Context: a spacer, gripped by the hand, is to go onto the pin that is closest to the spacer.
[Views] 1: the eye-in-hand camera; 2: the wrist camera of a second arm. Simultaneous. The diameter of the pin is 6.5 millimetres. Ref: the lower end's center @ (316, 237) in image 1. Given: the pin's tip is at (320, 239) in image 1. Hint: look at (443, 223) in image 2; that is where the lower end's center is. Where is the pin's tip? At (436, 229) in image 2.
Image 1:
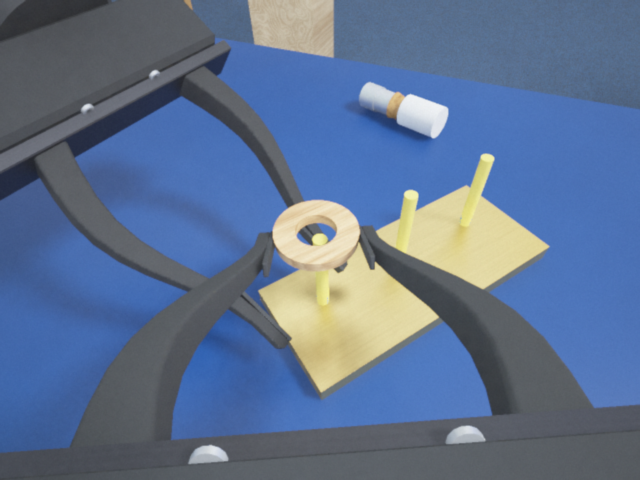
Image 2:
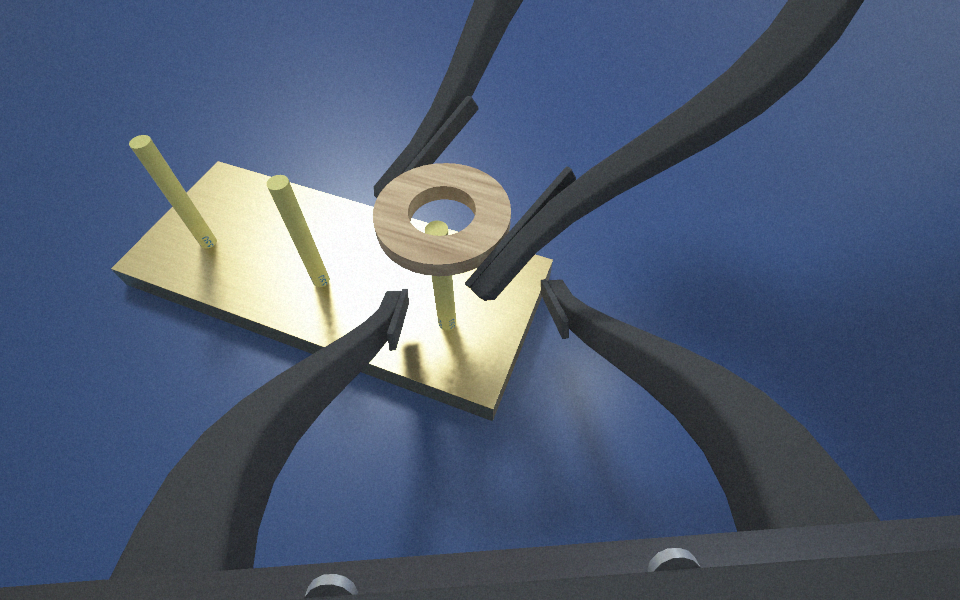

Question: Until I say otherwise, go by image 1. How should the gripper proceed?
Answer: It's lined up and straight, so guide it straight on.
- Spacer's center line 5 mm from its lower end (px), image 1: (316, 230)
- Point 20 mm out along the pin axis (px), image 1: (318, 206)
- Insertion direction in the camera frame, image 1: [0.03, 0.66, 0.75]
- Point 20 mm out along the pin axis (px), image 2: (429, 173)
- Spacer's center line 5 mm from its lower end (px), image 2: (441, 210)
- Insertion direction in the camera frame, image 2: [0.01, 0.56, 0.83]
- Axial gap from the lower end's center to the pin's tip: 2.7 mm
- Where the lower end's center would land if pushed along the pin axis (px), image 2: (443, 229)
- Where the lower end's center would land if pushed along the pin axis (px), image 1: (316, 242)
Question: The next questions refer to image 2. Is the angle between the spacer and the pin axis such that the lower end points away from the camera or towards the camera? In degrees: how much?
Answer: 0°
